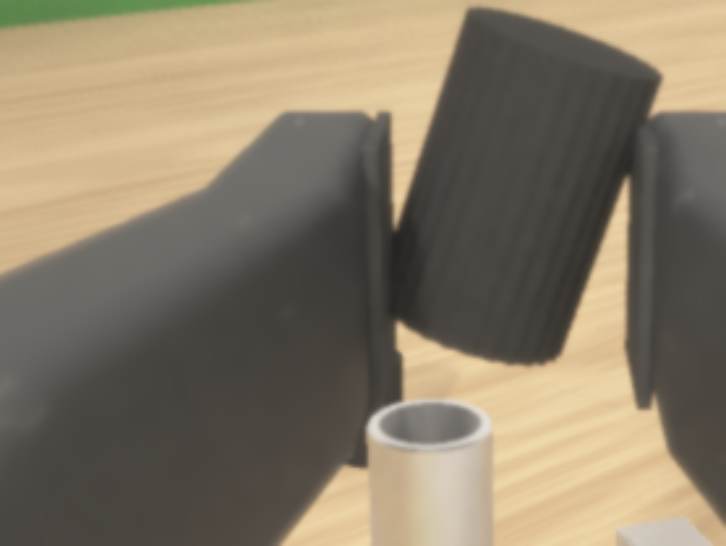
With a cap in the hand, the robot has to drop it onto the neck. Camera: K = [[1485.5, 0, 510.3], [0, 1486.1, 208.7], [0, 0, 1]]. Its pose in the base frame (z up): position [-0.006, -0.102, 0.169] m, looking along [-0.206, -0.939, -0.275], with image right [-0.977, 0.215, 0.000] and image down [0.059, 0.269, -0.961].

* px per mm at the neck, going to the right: 10.3
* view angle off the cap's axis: 70 degrees
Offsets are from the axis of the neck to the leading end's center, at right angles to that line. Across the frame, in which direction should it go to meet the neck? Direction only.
left
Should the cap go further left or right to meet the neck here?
left
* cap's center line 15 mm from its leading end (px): [521, 170]
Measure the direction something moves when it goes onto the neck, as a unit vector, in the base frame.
[0.00, 0.00, -1.00]
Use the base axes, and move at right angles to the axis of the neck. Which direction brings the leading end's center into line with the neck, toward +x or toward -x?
+x
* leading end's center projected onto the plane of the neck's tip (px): [470, 442]
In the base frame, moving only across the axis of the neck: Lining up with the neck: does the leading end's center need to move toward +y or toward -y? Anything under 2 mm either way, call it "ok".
-y
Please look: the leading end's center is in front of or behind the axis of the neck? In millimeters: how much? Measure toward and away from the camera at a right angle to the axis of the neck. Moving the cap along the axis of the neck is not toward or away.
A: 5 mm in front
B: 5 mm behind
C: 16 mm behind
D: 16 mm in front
A
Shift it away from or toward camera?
Away
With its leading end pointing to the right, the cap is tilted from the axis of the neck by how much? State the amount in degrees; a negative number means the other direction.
-18
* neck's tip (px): [430, 423]
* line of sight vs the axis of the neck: 66 degrees
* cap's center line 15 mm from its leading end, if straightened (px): [468, 162]
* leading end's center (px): [469, 319]
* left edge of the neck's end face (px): [367, 424]
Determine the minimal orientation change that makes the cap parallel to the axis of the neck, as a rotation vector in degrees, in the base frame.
[4, 18, 0]
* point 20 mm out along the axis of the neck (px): [427, 226]
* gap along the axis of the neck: 12 mm
